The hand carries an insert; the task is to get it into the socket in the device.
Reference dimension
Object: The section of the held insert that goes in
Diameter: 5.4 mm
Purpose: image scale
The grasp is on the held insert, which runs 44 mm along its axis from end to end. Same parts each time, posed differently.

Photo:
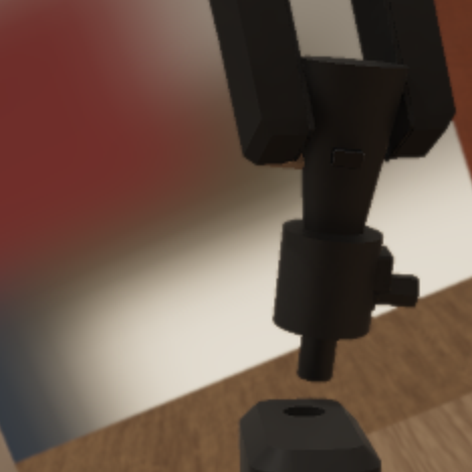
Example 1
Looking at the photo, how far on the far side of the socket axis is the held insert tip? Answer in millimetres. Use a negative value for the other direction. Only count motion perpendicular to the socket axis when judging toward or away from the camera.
+10.8
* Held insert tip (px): [314, 376]

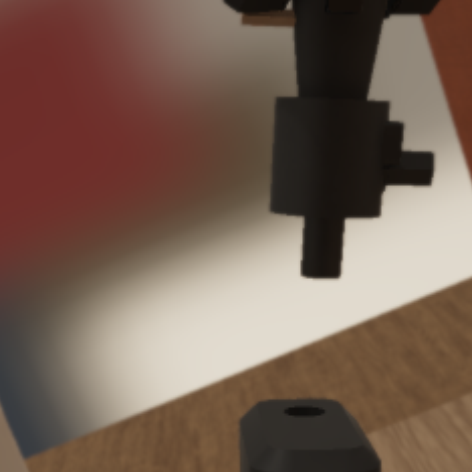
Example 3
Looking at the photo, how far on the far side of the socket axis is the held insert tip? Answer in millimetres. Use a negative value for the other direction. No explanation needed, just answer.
-6.2
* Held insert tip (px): [320, 276]

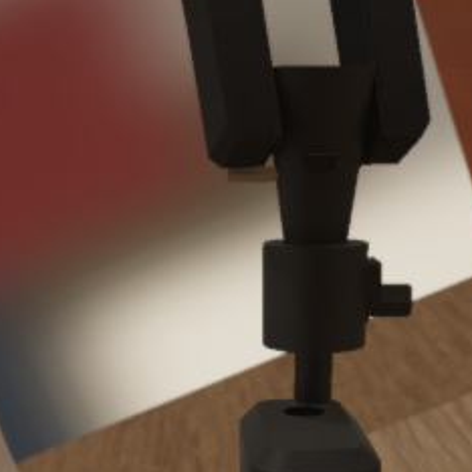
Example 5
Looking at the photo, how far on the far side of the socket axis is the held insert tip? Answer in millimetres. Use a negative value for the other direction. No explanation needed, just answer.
+0.5
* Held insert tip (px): [312, 400]

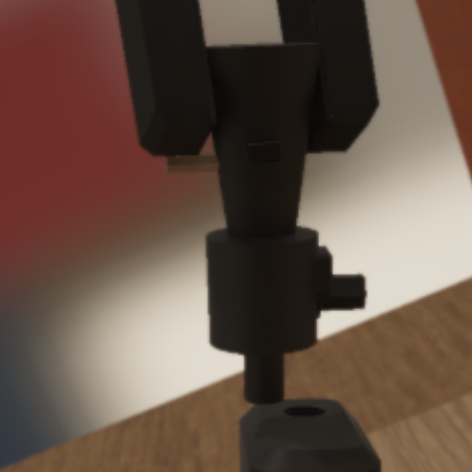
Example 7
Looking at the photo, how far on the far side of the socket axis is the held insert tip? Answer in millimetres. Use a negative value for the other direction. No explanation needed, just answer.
-8.1
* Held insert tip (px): [264, 398]

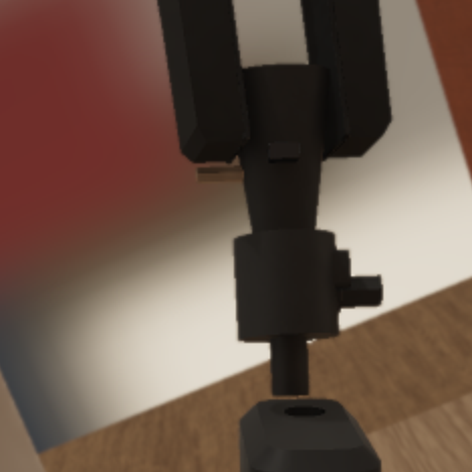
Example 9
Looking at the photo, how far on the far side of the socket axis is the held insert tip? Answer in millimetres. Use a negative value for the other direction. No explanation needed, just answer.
-0.8
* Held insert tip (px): [290, 395]
